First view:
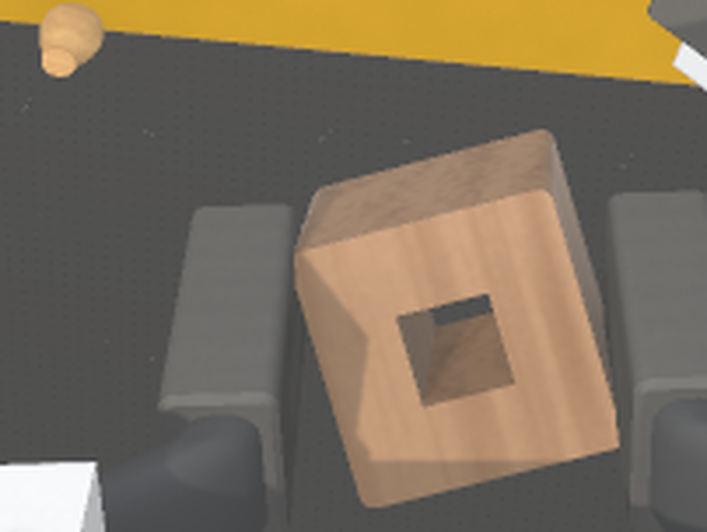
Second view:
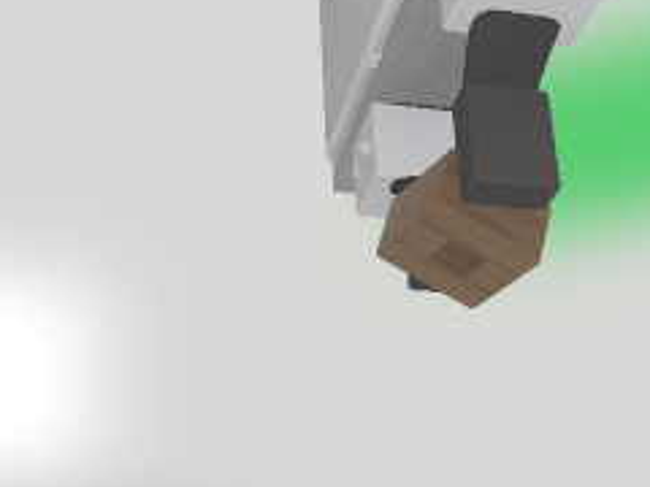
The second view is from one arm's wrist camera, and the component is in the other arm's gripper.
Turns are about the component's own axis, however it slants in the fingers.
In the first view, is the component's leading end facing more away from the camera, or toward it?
Away

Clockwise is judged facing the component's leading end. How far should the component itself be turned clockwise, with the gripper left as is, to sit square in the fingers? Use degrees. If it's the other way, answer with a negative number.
-15
